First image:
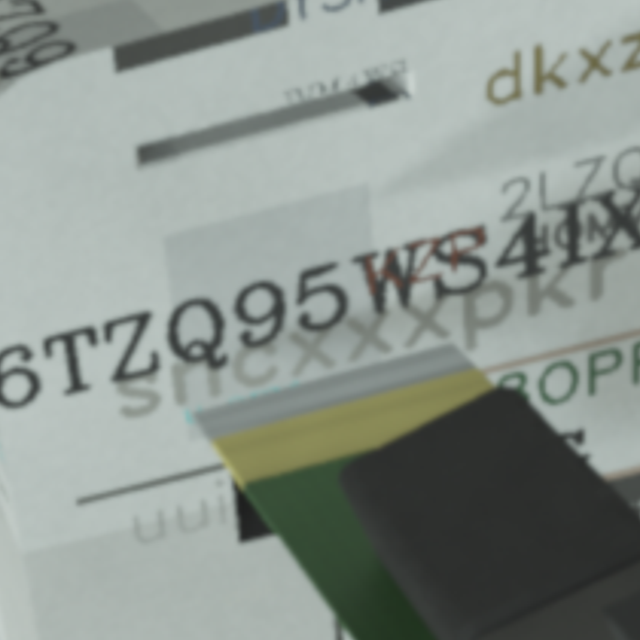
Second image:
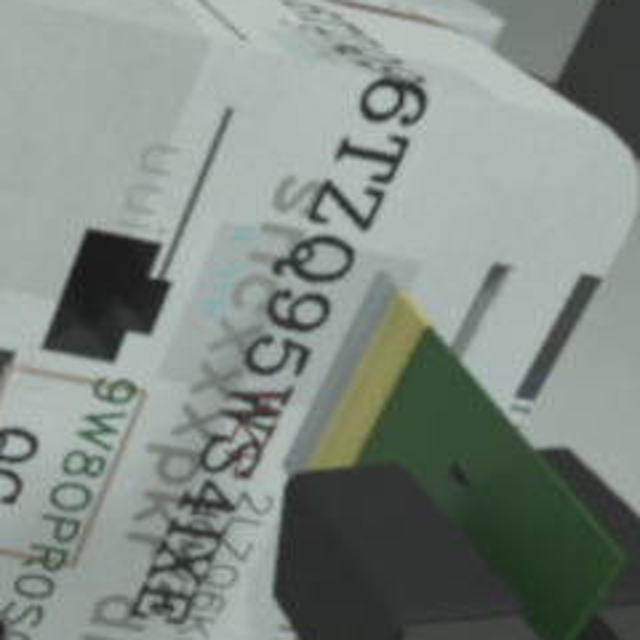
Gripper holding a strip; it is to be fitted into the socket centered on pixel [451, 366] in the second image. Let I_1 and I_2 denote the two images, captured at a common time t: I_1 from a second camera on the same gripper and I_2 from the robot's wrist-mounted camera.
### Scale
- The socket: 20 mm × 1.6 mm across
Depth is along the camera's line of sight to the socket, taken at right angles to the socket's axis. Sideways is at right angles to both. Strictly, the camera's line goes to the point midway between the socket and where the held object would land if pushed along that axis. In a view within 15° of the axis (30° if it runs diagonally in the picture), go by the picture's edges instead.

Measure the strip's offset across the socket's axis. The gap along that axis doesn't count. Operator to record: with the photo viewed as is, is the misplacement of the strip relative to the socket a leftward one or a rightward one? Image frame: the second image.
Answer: Leftward

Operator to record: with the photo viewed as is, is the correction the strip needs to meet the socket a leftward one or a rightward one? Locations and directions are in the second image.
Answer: Rightward

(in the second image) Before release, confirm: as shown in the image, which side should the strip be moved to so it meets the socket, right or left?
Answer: Right

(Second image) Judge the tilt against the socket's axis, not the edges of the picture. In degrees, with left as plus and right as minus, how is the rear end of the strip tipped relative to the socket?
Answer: +2°

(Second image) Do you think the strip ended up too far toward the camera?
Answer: Yes

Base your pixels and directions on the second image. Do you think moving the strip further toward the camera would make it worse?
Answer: Yes

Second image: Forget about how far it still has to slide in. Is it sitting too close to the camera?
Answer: Yes

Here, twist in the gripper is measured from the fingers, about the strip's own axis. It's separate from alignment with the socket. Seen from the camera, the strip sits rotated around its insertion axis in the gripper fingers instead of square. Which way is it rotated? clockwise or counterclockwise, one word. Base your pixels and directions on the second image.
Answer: clockwise
